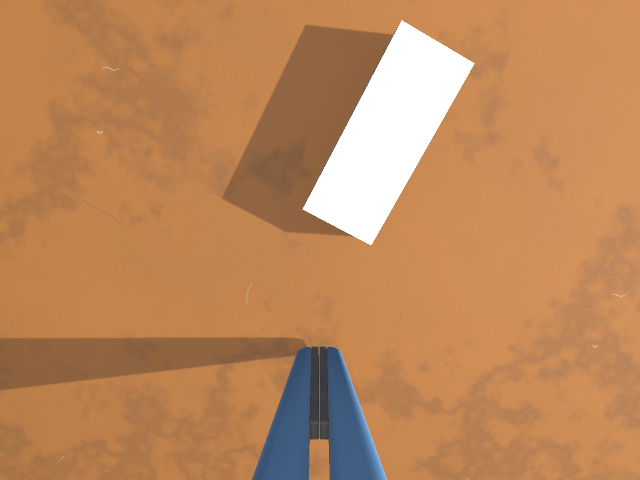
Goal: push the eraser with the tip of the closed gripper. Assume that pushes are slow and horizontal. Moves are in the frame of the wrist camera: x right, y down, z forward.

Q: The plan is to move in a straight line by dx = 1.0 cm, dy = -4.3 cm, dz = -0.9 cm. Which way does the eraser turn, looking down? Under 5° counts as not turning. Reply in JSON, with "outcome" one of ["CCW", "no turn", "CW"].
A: {"outcome": "no turn"}

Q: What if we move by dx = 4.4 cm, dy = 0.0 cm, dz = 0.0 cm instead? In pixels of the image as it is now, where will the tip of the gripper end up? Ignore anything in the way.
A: [462, 353]
